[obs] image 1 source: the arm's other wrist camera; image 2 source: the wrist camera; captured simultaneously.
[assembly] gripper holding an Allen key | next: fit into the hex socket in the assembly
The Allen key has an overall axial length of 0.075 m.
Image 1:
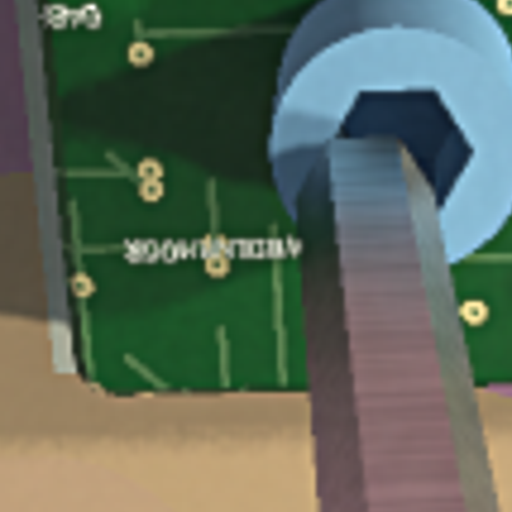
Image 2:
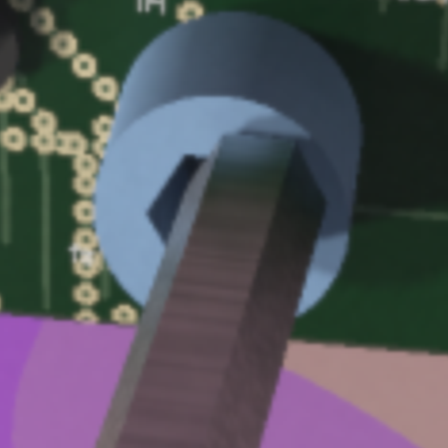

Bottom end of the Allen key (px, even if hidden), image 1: [363, 192]
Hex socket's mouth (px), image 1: [399, 153]
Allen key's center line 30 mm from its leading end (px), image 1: [395, 413]
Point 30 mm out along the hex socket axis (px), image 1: [400, 369]
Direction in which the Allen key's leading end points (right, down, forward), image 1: [-0.07, -0.50, 0.86]
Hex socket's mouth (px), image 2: [220, 219]
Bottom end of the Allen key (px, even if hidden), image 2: [258, 190]
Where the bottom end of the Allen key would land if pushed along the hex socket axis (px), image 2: [259, 187]
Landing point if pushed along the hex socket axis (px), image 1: [363, 190]
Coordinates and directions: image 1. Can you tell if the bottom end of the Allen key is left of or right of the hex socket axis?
Left
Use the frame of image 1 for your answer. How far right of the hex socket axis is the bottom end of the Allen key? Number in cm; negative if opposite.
-0.2
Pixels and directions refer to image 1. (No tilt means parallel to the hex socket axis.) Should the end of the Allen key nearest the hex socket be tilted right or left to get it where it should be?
right
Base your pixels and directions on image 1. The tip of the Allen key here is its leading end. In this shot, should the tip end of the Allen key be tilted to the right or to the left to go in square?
It should be tilted to the right.
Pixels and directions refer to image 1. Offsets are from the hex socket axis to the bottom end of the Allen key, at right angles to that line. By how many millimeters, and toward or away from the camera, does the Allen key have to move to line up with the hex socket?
2 mm toward the camera.
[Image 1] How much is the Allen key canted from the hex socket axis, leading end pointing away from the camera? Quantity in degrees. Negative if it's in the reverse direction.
0
